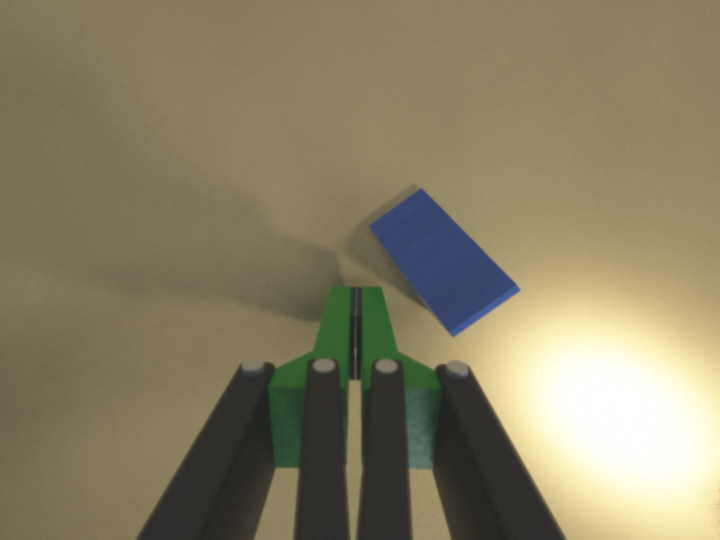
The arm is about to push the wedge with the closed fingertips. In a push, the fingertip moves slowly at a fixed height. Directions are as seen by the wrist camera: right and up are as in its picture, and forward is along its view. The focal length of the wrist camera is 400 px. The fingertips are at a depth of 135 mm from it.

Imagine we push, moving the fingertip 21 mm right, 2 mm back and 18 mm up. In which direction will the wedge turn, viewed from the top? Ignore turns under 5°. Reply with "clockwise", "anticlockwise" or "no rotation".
clockwise

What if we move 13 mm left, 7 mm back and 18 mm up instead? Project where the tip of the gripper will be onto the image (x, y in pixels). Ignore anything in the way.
(313, 264)
